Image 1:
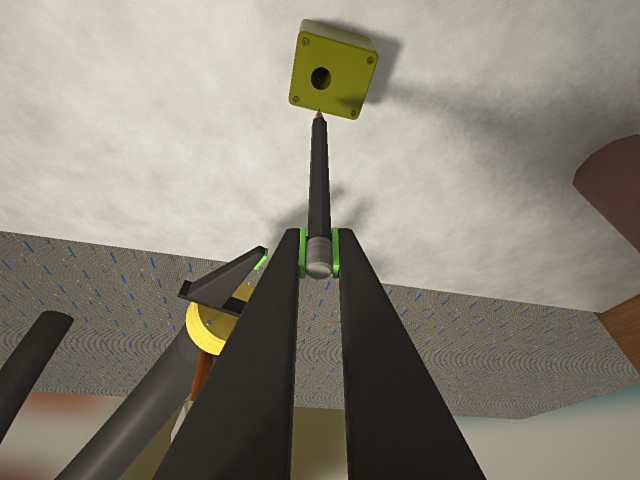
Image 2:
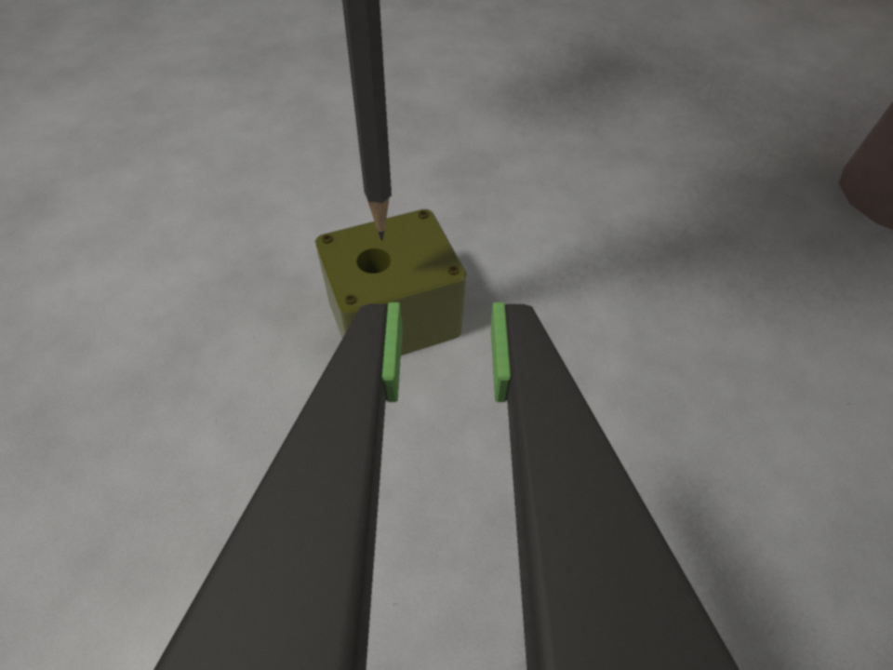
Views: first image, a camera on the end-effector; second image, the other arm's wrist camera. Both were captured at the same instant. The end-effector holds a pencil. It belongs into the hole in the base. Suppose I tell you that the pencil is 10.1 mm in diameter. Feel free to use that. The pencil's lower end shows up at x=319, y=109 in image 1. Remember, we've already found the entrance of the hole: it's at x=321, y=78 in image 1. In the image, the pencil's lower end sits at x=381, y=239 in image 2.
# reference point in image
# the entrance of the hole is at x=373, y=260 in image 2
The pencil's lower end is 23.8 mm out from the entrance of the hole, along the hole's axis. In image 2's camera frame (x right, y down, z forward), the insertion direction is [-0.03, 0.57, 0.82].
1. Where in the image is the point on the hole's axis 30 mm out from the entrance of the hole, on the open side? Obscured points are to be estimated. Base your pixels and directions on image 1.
x=321, y=94
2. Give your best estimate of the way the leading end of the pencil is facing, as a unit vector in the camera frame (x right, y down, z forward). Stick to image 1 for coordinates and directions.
[0.00, -0.74, 0.68]
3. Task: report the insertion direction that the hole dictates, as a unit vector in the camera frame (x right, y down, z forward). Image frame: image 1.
[0.00, -0.73, 0.68]
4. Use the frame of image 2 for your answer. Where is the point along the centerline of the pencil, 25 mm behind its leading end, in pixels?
x=377, y=189
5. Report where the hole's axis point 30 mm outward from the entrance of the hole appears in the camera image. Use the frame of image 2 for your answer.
x=367, y=208
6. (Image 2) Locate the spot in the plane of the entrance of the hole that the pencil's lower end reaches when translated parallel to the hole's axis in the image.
x=385, y=279
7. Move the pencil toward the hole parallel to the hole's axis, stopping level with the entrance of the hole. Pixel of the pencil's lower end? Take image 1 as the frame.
x=319, y=96
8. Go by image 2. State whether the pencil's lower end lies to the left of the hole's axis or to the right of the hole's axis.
Right
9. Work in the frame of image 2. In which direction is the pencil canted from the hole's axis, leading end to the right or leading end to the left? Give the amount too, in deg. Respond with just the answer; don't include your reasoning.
0.2° left
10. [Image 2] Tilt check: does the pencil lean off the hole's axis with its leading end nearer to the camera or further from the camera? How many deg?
0.4° further
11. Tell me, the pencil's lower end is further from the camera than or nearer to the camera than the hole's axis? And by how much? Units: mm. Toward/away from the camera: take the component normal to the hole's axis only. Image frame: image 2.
11.4 mm nearer
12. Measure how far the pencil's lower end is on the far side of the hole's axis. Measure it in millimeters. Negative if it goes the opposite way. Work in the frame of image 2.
-11.4
